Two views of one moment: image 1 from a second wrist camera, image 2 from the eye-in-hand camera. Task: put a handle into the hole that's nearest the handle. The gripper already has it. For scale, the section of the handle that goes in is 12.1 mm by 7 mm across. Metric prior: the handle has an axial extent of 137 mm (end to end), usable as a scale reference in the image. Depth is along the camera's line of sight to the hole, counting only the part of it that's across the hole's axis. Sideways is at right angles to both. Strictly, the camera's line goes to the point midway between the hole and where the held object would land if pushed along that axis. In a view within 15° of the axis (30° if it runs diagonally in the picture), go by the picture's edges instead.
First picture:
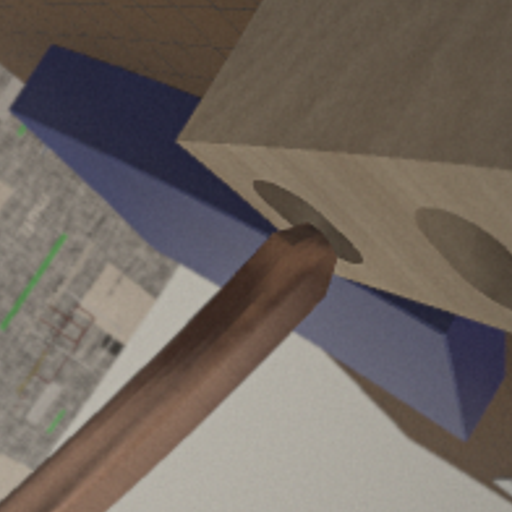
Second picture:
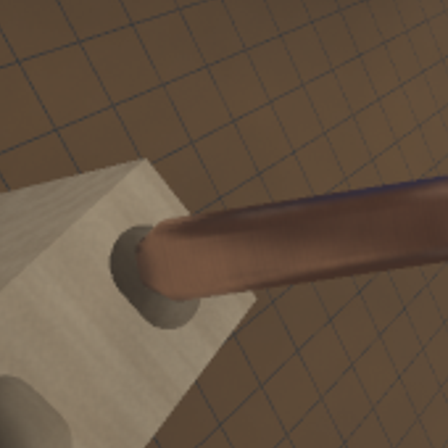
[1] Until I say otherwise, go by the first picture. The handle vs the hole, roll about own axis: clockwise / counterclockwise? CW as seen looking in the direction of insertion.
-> Clockwise
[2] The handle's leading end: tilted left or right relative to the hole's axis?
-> Right
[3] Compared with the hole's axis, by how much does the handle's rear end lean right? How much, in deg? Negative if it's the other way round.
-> -11
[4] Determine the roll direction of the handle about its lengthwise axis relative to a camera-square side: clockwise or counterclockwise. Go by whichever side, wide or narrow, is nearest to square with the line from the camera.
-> Counterclockwise
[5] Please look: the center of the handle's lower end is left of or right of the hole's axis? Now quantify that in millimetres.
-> Right, 2 mm
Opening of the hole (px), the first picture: (308, 222)
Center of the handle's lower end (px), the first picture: (321, 241)
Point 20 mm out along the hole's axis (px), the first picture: (215, 368)
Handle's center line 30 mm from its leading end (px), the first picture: (142, 424)
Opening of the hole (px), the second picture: (157, 277)
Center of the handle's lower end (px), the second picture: (148, 264)
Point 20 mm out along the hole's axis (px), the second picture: (271, 254)
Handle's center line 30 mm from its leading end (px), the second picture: (349, 233)
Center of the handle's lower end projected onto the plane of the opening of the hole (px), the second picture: (144, 264)
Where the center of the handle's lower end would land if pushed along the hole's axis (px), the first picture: (324, 236)
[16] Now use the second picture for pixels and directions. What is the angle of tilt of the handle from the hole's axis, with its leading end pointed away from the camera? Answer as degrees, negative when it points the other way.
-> -11
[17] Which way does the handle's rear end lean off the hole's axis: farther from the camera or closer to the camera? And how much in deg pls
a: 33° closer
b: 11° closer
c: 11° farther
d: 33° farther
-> c
